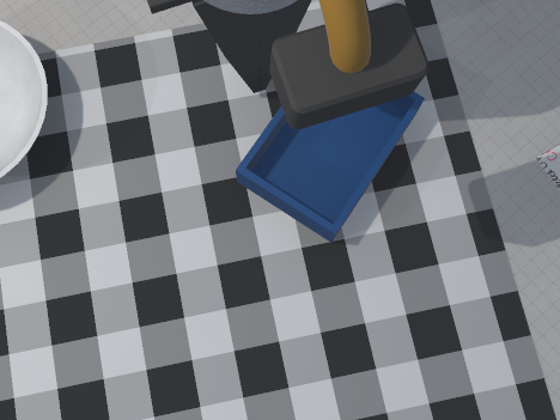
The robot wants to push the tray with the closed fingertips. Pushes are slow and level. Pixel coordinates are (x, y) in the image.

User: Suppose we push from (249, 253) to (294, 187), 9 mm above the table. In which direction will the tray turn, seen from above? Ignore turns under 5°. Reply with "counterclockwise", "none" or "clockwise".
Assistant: none
